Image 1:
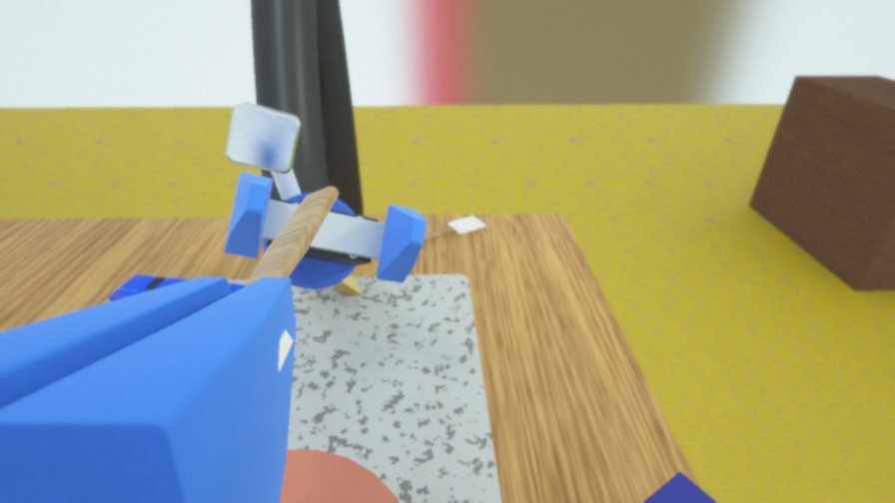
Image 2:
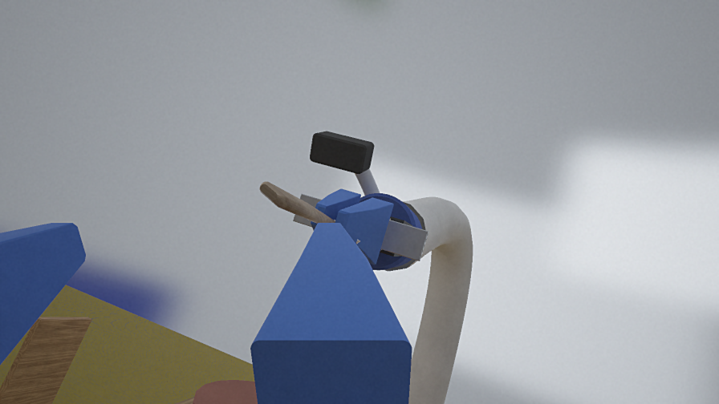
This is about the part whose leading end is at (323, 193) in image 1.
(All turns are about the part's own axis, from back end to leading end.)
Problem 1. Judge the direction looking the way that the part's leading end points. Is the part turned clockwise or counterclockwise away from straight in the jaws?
Counterclockwise

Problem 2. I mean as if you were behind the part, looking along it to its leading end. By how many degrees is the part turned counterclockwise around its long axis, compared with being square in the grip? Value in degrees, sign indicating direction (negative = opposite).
+22

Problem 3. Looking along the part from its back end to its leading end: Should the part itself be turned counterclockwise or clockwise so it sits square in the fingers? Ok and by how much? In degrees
22 degrees clockwise
